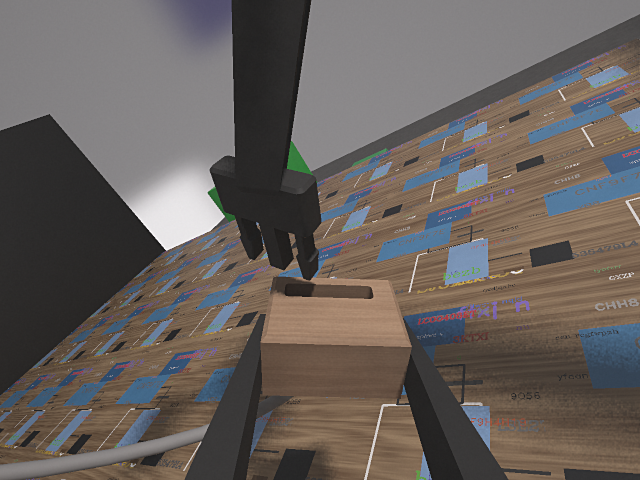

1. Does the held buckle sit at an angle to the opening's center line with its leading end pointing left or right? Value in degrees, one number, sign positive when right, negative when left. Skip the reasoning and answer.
9
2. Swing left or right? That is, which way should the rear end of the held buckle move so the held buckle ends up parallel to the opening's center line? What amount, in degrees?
Right, 9°
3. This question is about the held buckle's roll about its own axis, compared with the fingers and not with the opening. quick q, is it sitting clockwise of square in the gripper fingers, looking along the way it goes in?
yes
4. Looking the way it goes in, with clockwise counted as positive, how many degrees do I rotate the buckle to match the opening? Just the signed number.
-30
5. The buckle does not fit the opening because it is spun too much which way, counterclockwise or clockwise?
clockwise
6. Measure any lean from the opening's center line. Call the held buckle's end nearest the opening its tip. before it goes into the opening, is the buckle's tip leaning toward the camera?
no
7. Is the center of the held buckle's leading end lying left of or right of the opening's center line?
Left
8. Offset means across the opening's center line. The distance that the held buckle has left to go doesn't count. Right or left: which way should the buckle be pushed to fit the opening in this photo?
It should be pushed to the right.
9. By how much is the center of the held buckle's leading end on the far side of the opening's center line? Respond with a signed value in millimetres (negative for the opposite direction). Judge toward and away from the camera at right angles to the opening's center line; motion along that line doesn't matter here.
6
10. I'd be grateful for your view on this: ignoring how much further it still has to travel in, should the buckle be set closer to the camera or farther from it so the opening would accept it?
closer
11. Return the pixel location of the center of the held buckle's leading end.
(282, 263)
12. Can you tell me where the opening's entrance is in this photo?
(328, 290)
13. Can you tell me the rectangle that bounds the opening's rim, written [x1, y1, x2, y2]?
[283, 283, 374, 299]
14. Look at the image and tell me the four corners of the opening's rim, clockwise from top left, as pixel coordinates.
(285, 283), (371, 286), (374, 299), (283, 296)
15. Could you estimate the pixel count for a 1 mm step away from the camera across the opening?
1.8
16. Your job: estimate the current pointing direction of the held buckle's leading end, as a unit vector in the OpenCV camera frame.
[0.10, 0.73, 0.67]
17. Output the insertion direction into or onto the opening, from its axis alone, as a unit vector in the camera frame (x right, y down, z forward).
[-0.04, 0.89, 0.46]
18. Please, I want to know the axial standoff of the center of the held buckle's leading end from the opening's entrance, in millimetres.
7 mm
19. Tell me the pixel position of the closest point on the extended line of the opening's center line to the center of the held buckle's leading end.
(330, 273)
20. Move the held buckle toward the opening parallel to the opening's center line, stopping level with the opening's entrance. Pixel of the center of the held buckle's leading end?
(282, 279)
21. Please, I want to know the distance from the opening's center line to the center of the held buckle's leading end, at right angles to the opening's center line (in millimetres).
17 mm
